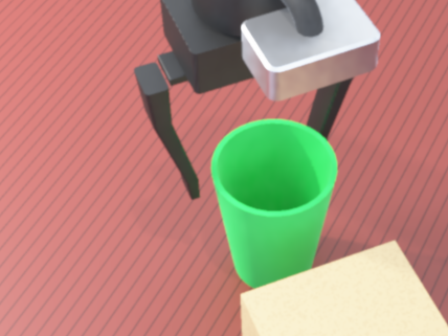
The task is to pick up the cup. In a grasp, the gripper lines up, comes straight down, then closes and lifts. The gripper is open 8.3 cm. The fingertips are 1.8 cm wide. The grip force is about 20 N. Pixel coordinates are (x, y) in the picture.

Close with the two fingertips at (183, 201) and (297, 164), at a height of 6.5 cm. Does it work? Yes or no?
No
